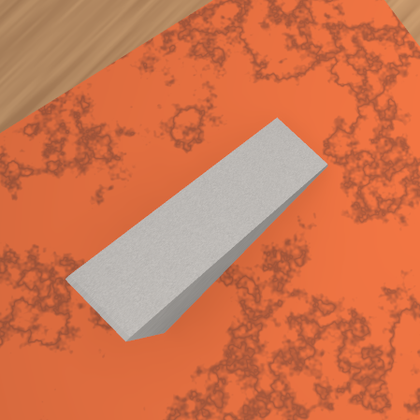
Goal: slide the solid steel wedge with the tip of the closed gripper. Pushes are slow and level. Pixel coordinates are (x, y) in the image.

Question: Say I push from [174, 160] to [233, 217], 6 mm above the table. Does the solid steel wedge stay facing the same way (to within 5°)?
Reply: No
